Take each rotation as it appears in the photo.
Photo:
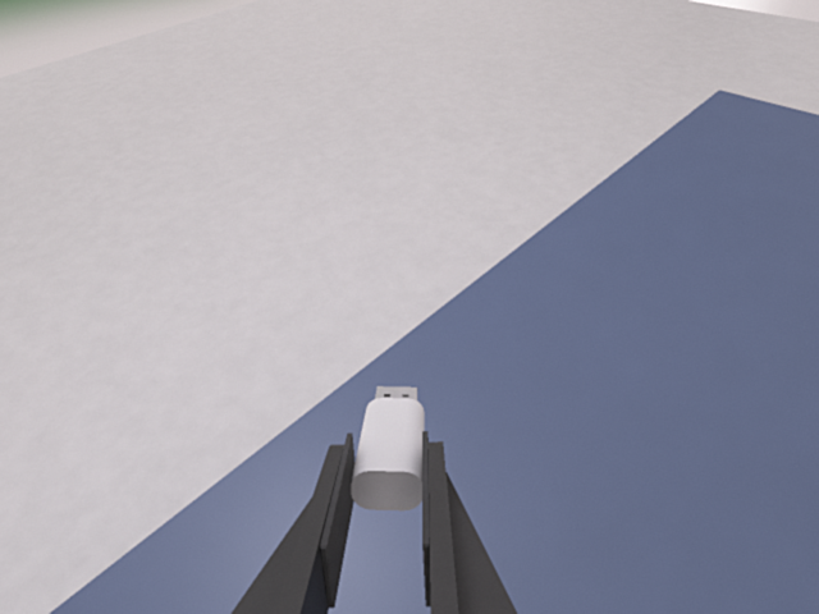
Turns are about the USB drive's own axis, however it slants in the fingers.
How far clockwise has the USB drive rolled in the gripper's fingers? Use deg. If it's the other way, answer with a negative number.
4
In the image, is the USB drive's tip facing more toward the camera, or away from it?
Away
